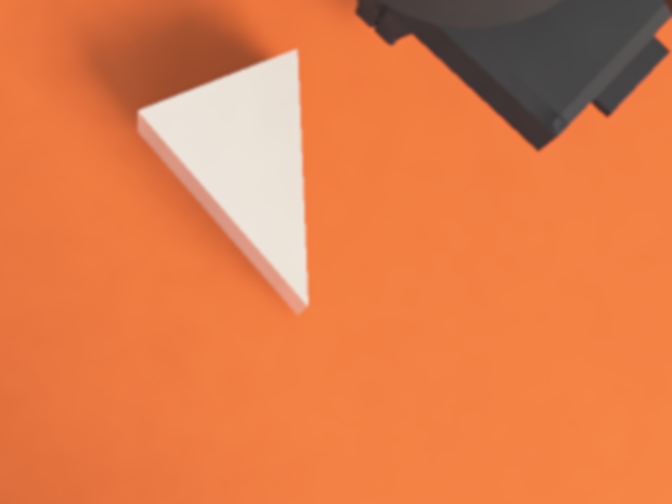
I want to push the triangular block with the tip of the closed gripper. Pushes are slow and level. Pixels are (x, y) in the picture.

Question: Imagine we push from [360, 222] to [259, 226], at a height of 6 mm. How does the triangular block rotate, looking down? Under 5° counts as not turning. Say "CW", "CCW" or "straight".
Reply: CW
